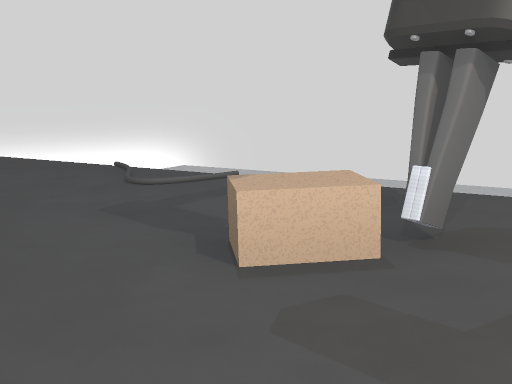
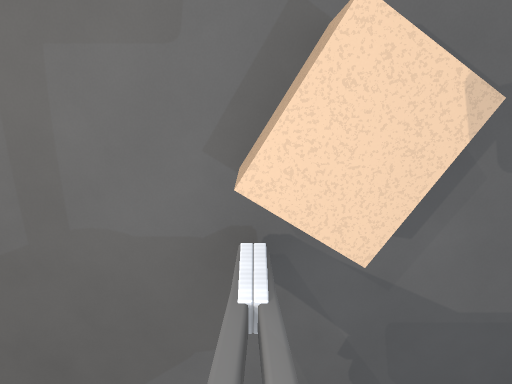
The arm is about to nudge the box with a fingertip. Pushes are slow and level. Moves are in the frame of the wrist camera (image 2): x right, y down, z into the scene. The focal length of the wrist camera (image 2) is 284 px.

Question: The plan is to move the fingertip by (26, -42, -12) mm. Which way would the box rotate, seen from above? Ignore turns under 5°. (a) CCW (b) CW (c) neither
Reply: c
